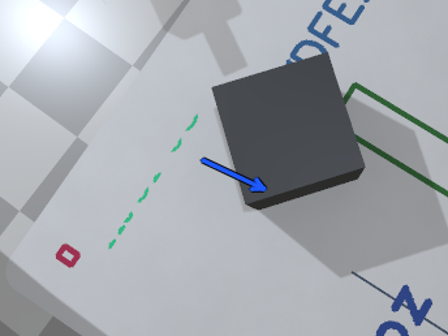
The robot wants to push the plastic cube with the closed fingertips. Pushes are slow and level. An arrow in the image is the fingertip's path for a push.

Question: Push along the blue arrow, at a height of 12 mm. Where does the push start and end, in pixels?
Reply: From (203, 160) to (263, 188)

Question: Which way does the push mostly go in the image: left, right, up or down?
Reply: right

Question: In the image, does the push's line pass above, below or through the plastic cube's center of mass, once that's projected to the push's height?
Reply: Below it

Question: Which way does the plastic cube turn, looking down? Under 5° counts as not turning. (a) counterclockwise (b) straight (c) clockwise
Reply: a
